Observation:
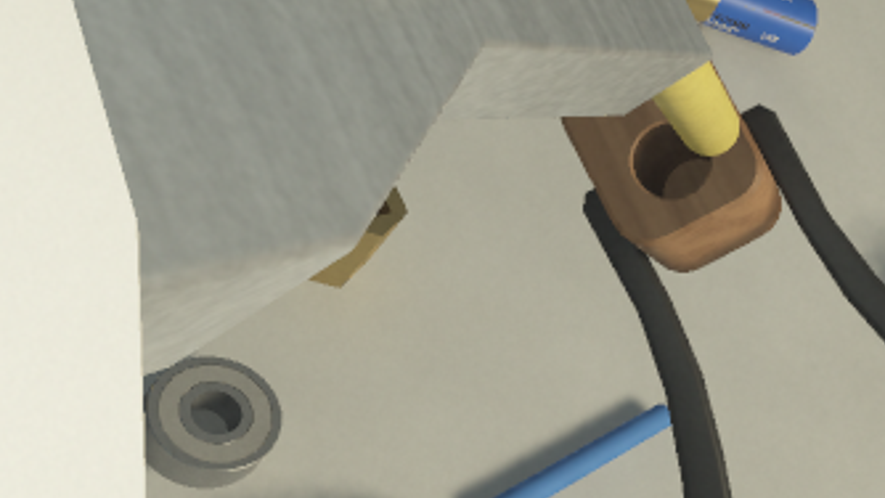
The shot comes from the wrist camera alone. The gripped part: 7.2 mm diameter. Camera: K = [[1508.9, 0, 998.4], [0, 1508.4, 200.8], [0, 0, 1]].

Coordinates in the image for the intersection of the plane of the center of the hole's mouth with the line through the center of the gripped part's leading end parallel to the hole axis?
x=718, y=140
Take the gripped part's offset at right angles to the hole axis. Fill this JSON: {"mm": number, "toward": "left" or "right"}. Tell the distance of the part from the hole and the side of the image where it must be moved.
{"mm": 5.8, "toward": "left"}
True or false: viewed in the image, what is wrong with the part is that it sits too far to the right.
True
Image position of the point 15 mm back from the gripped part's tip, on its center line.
x=691, y=97
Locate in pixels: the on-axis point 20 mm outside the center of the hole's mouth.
x=643, y=125
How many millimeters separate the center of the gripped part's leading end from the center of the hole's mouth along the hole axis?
Hard to tell from nearly end-on: probably 3 to 23 mm. A look from the side would settle it.
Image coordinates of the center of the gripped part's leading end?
x=709, y=126
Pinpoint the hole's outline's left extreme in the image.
x=632, y=159
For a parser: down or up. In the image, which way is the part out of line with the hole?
up
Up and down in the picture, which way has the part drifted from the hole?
Up
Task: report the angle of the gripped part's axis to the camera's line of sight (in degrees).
14.7 degrees
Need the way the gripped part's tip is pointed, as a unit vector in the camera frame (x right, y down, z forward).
[-0.05, 0.17, 0.98]
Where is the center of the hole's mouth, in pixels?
x=671, y=159
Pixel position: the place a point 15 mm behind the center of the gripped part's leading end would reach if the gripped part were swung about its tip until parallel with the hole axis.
x=691, y=97
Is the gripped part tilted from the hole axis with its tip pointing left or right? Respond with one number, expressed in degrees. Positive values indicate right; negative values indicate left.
0.0
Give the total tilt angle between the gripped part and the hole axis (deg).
0.0 degrees
